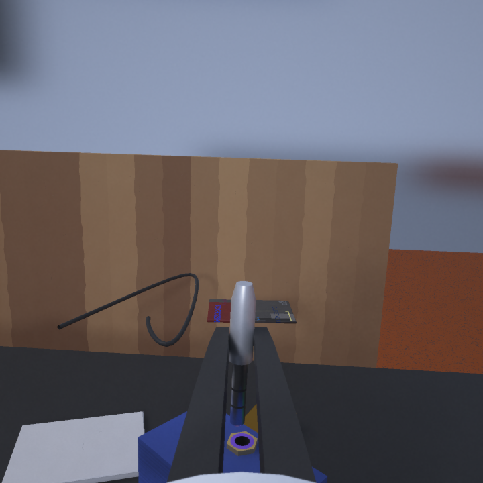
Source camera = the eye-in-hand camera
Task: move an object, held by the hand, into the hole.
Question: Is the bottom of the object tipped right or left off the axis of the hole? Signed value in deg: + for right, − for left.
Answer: -1
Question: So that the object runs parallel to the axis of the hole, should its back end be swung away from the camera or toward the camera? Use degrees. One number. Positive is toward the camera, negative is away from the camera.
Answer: 0
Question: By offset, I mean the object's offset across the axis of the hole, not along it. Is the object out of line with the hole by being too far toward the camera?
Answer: Yes
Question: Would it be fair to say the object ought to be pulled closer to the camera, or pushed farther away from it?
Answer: pushed
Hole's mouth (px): [242, 441]
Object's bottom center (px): [237, 423]
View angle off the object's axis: 55 deg
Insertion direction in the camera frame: [-0.03, 0.98, 0.22]
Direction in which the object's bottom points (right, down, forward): [-0.05, 0.98, 0.22]
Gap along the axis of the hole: 9.5 mm
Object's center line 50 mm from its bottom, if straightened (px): [240, 314]
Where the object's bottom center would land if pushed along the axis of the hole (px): [236, 442]
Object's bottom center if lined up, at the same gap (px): [242, 421]
